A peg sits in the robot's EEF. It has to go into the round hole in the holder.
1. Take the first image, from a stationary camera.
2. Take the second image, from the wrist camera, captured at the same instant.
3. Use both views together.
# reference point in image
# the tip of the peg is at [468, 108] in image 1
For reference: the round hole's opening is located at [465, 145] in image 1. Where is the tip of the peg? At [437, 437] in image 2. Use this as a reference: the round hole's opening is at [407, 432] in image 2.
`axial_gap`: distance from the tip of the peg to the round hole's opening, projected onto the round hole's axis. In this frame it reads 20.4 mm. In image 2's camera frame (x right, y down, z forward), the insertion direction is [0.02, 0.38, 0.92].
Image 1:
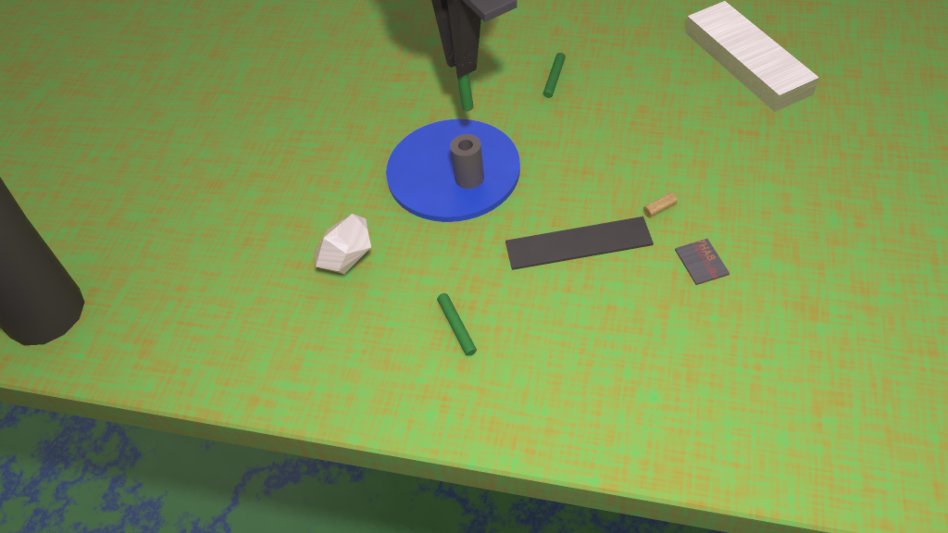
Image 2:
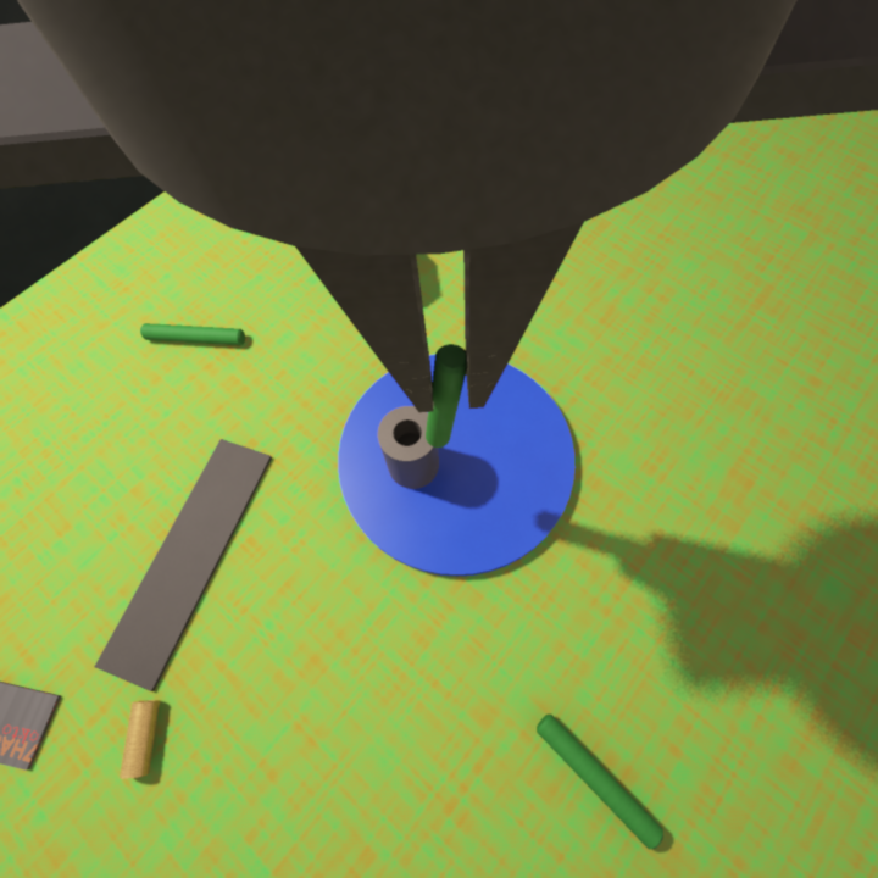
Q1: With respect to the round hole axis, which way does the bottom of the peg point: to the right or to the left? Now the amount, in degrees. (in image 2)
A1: 5° left

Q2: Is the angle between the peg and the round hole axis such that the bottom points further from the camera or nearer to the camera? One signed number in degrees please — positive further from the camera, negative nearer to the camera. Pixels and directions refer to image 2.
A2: 1
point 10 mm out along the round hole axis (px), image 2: [405, 421]
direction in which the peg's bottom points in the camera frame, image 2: [-0.07, 0.38, 0.92]
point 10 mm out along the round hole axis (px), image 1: [464, 134]

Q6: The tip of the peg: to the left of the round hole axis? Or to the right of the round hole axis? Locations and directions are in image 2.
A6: right

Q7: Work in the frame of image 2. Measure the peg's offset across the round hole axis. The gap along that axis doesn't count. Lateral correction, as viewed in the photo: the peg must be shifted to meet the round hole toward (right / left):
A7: Left
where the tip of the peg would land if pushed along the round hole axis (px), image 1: [470, 129]
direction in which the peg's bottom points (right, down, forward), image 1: [0.12, 0.66, 0.74]
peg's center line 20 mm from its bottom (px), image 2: [442, 410]

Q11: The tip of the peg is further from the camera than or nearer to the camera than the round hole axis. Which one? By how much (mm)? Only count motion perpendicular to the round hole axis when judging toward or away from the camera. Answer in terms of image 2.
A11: 11.8 mm nearer

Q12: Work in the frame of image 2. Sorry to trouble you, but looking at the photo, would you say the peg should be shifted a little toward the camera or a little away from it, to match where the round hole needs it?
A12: away
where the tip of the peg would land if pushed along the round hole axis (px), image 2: [439, 459]
